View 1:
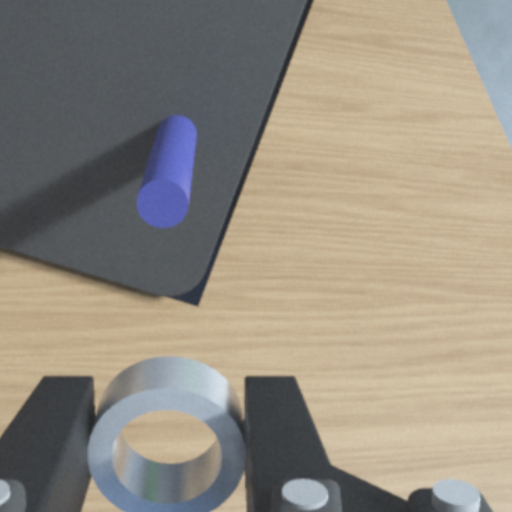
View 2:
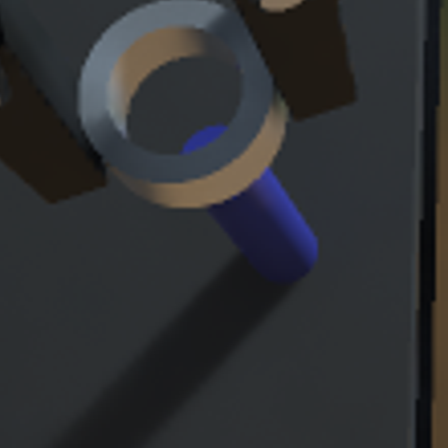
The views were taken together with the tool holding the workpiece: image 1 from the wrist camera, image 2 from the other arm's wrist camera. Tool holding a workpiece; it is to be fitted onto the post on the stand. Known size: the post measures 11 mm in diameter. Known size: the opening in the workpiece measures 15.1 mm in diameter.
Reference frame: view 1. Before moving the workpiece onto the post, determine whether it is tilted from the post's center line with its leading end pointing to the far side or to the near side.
Far side
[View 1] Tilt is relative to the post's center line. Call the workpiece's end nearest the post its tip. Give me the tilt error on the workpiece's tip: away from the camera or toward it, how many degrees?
Away from the camera, 3°
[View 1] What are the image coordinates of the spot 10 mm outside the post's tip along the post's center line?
(158, 220)
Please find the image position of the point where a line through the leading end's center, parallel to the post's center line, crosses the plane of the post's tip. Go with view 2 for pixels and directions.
(277, 234)
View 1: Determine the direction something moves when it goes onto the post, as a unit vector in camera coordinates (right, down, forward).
[0.00, -0.38, 0.92]
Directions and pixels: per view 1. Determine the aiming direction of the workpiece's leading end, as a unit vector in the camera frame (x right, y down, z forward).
[-0.02, -0.33, 0.94]
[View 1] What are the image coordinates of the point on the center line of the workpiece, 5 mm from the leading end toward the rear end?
(168, 439)
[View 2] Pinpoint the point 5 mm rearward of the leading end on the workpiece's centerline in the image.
(182, 102)
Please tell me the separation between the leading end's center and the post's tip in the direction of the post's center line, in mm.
59.0
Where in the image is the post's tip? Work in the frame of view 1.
(162, 203)
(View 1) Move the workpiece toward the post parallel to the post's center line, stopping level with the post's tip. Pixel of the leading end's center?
(186, 258)
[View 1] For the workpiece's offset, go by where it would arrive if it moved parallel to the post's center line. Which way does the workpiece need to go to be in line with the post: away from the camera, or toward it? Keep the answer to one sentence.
It needs to go toward the camera.
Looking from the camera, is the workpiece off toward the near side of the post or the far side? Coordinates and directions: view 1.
Far side
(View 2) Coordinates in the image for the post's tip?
(218, 162)
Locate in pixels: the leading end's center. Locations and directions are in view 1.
(170, 420)
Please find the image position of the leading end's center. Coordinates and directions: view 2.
(191, 117)
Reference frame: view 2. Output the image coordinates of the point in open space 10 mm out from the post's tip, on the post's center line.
(204, 144)
